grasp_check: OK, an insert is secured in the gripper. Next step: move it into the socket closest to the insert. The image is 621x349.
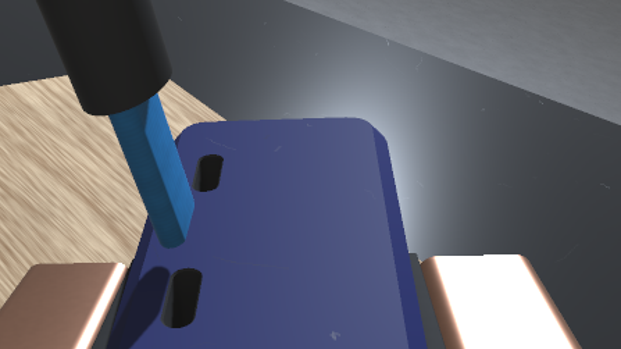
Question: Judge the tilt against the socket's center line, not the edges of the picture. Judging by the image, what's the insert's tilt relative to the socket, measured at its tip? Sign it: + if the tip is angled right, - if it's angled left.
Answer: 10°
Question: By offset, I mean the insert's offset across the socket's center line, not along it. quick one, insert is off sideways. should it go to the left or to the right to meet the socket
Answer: to the left
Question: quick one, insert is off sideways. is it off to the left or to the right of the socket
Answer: to the right
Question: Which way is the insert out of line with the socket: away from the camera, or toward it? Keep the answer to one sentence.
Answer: It is out of line away from the camera.
